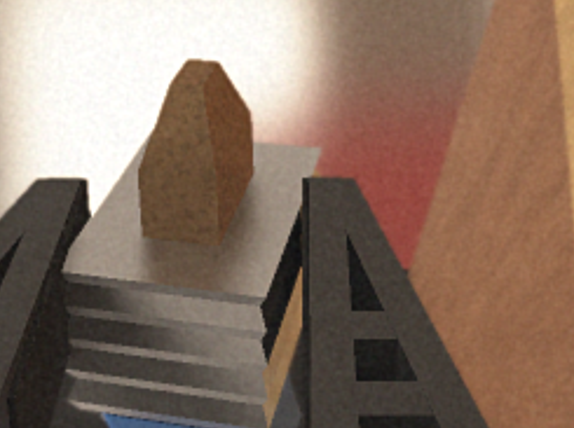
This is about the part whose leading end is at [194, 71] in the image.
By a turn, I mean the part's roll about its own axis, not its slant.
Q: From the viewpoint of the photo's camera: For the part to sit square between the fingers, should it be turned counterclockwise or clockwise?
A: counterclockwise
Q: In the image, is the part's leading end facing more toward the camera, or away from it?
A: toward
